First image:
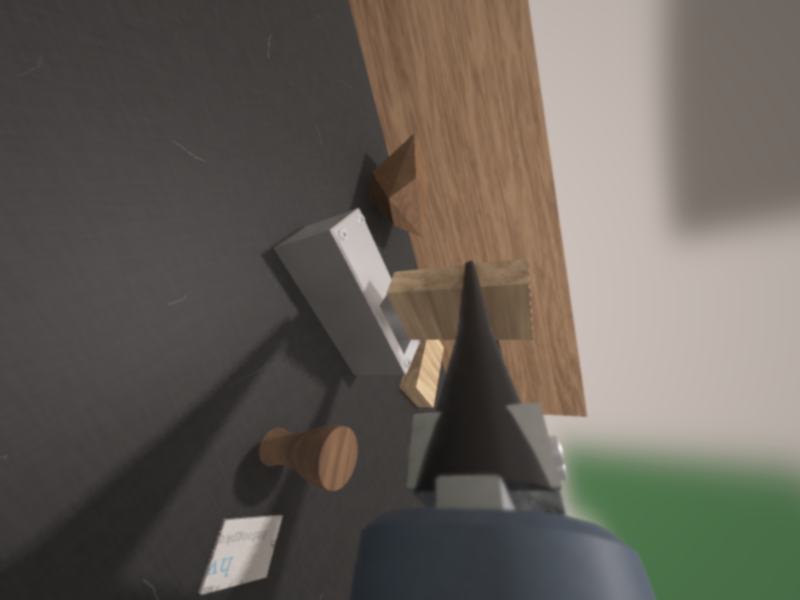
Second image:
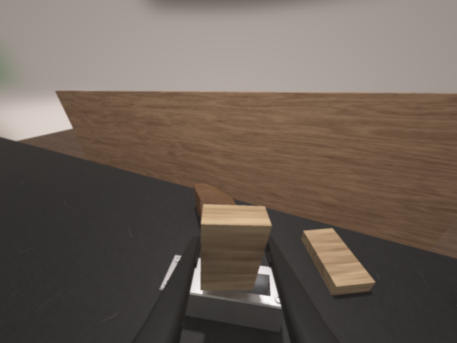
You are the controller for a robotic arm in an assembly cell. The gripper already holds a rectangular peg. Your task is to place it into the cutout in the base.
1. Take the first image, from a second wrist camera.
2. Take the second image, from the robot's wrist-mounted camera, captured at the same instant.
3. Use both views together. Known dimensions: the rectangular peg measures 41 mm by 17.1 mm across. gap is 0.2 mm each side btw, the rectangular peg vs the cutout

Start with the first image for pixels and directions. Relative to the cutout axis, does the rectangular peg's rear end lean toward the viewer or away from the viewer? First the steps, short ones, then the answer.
If it were straight, the rectangular peg would be seen about 61° from end-on
It's seen about 66° from end-on
Its rear end leans 66 - 61 = 5° away from the viewer, so its tip points toward the viewer
Answer: away
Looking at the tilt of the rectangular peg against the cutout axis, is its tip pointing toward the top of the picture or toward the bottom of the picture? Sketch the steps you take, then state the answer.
Tip at (402, 307)
50 mm back along its center line: (489, 303)
If it were straight, that would be at (487, 296)
The difference has a component of 7.4 px toward the bottom of the picture
At about 1.92 px/mm, that's 7.4 / 1.92 = 3.9 mm
Its rear end leans asin(3.9 / 50) = 4° that way, so its tip points toward the top of the picture
Answer: up
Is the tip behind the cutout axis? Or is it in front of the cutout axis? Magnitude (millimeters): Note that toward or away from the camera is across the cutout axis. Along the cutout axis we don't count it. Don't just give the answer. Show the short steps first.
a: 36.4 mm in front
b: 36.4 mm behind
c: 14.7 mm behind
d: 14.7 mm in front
The first image: tip at (402, 307), cutout at (397, 323)
The second image: tip at (226, 278), cutout at (246, 281)
Let g be the gap along the axis, d the offset away from the first image's camera, and s the offset downward in the first image
s ≈ -9.3 mm
In the first image it looks 4.2 mm out along the axis: 0.87 g + 0.5 d + 0.01 s = 4.2
In the second image it looks -16.0 mm across the axis (right is positive): 0.57 d + 0.82 s = -16.0
Solving: g = 13.4 mm, d = -14.7 mm
Answer: d
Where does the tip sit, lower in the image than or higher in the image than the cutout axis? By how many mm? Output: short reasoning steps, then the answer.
Tip at (402, 307), cutout at (397, 323)
Gap along the axis ≈ 13.4 mm
Pushed straight in, it lands at (383, 309)
Its miss has a component of 14.6 px toward the top of the picture
Scale that way ≈ 1.57 px/mm
Offset = 14.6 / 1.57 = 9.3 mm
Answer: 9.3 mm higher
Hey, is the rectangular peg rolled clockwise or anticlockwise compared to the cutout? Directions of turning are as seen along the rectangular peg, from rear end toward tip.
anticlockwise
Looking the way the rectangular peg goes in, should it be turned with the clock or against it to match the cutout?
With it
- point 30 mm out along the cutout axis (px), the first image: (439, 318)
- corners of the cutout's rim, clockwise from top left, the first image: (389, 289), (412, 337), (404, 355), (379, 305)
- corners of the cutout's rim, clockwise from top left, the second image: (224, 268), (269, 274), (270, 296), (221, 289)
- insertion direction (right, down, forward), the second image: [0.03, 0.87, 0.49]
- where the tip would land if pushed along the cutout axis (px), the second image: (226, 287)
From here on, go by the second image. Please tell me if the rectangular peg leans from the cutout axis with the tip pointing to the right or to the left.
left
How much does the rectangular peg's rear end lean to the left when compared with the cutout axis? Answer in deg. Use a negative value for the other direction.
-7
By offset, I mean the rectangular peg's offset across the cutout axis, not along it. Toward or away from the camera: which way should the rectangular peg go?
Away from the camera
